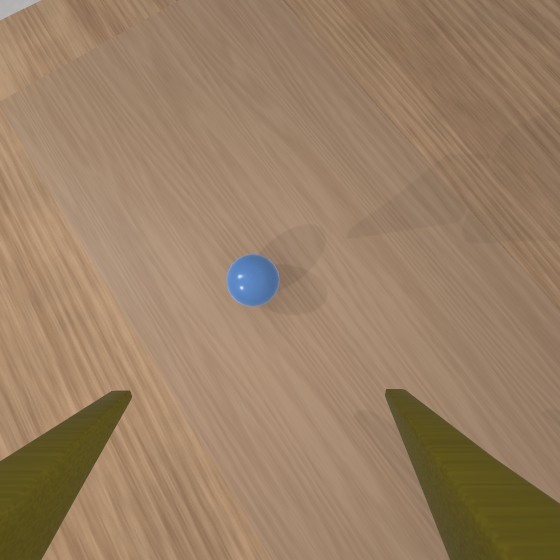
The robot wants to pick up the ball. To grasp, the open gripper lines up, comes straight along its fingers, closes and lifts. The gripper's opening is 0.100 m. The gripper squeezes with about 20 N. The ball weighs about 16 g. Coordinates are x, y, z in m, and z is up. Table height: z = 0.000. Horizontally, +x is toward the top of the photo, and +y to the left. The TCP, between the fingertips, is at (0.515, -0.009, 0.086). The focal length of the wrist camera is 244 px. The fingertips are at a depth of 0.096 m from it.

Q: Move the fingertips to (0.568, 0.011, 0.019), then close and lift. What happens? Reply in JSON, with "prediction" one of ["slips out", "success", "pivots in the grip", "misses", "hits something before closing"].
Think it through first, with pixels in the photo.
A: Open fingertips: (168, 283) and (311, 282)
Their height above the table: 0.019 m
Way in: clear.
The fingers overlap it by 0.016 m from their tips.
Width at the pads: 0.036 m
Once gripped, the pads press on it about 15° from head-on.
Weight: about 16 g
Center of mass: (253, 280)
The pads can hold that.
Answer: {"prediction": "success"}

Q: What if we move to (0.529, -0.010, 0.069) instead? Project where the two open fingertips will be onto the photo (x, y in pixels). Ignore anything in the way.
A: (158, 351) and (370, 350)

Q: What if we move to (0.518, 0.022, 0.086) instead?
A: (55, 385) and (306, 384)

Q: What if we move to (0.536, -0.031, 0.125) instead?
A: (132, 351) and (537, 348)

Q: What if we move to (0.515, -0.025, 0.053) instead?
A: (199, 374) and (390, 373)
